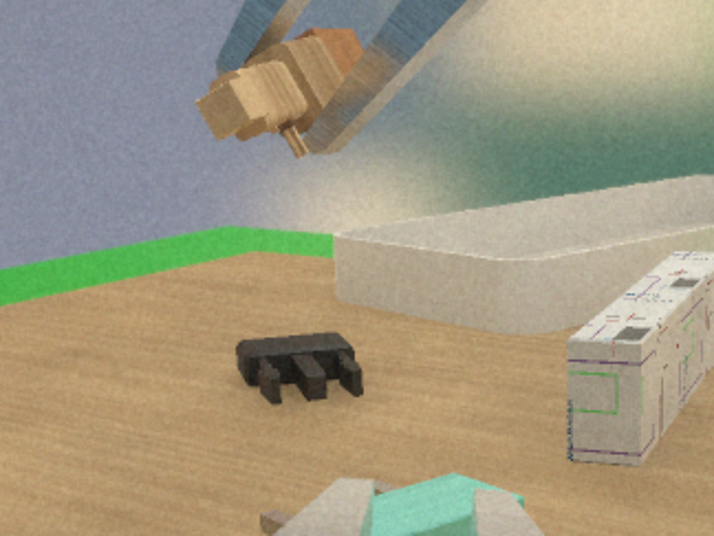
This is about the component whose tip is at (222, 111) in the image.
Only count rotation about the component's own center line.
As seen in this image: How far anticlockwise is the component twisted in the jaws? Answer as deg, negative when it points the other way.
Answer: -24
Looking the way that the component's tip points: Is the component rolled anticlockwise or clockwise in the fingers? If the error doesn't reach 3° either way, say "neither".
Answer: Anticlockwise
